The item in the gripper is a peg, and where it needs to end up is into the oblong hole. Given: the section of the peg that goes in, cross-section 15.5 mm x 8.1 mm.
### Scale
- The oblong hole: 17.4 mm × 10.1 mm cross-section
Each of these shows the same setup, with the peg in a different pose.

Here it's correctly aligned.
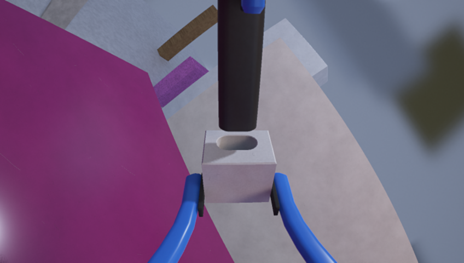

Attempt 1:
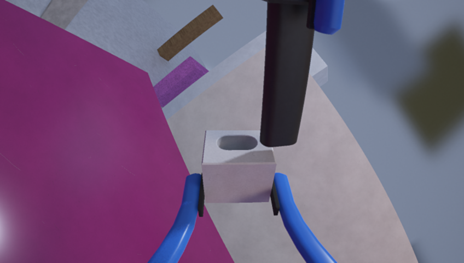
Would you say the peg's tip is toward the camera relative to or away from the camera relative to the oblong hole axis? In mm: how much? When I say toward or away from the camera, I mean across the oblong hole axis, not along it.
toward, 3 mm
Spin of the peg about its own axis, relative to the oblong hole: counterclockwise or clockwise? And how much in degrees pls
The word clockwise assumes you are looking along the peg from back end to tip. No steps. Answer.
counterclockwise, 6 degrees
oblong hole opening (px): (237, 142)
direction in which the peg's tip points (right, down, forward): [0.01, 0.80, 0.60]

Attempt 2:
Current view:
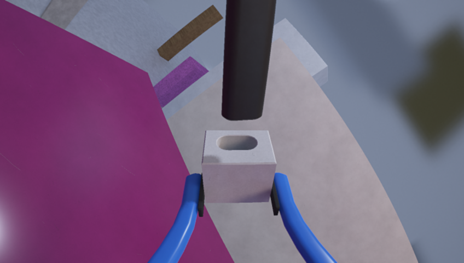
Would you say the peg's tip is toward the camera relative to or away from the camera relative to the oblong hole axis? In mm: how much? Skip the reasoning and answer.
toward, 4 mm
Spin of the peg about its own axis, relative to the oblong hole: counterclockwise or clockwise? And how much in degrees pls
counterclockwise, 9 degrees
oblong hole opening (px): (237, 142)
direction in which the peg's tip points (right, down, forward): [-0.06, 0.82, 0.57]

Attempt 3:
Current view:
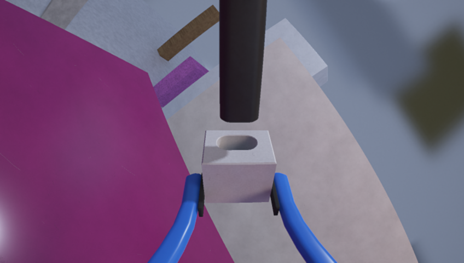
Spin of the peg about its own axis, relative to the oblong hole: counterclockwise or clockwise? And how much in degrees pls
0 degrees
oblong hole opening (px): (237, 142)
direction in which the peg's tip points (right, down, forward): [-0.02, 0.81, 0.58]

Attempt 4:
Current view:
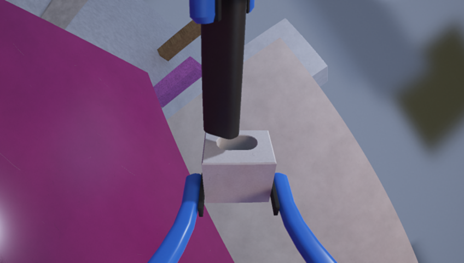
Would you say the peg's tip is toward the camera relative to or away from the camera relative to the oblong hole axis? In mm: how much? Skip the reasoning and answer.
0 mm
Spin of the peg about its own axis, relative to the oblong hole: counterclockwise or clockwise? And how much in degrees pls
clockwise, 24 degrees
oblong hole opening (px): (237, 142)
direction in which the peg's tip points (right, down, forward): [-0.03, 0.82, 0.58]
